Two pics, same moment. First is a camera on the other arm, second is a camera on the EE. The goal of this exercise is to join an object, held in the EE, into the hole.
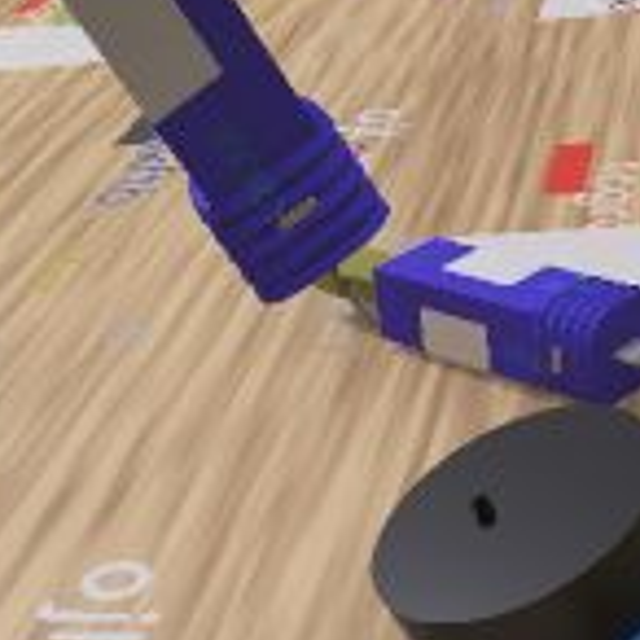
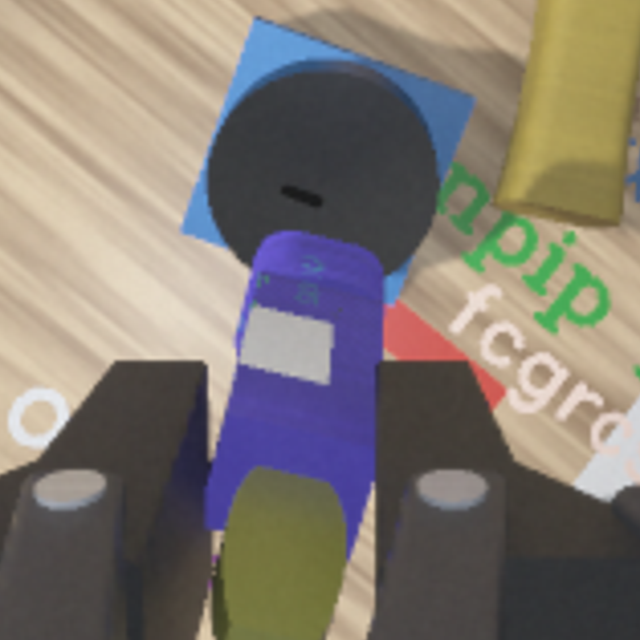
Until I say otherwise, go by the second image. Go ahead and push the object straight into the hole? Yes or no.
No. Swing the object's tail end 3 deg to the near side, pivoting on its tip. Turn it 5 deg clockwise, as seen from its tail end. Move the object 3.5 mm left. Then slide it straight in.
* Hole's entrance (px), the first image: [483, 511]
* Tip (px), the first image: [366, 316]
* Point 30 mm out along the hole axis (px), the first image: [353, 294]
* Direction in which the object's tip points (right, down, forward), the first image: [0.55, 0.64, 0.54]
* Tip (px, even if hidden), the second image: [317, 265]
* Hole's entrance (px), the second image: [302, 196]
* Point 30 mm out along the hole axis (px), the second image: [289, 260]
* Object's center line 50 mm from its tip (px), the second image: [291, 473]
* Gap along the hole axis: 28.8 mm
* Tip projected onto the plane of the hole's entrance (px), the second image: [325, 203]
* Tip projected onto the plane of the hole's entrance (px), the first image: [492, 526]
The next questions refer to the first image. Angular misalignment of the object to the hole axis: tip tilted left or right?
Right
